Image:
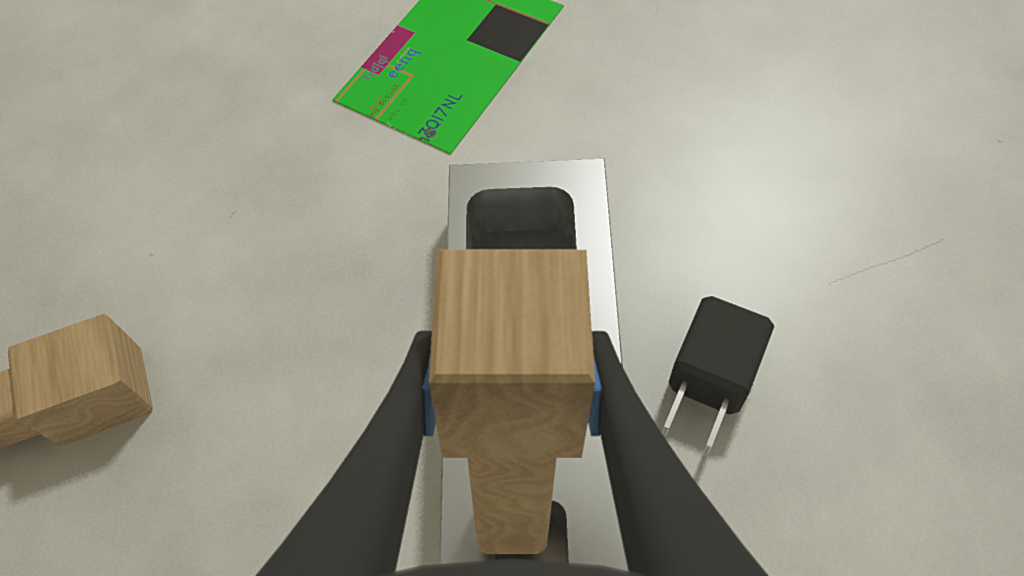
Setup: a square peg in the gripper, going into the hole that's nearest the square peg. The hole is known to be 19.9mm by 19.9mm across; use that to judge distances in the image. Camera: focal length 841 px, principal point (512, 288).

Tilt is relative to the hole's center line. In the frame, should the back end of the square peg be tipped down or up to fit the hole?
down
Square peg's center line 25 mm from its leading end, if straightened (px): (507, 491)

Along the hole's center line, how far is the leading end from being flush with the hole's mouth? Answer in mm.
Hard to tell when looking along the axis: probably 0 to 10 mm. A side view would help.
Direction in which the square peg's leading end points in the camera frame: [0.00, 0.56, 0.83]
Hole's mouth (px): (528, 539)
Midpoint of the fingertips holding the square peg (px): (511, 349)
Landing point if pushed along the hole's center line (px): (512, 524)
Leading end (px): (512, 519)

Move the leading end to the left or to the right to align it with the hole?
Right

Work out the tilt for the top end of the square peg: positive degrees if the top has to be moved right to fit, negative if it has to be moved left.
-2°

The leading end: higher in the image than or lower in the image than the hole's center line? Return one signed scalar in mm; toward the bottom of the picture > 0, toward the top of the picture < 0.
-3.9

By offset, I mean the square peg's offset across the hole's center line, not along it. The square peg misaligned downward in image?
No
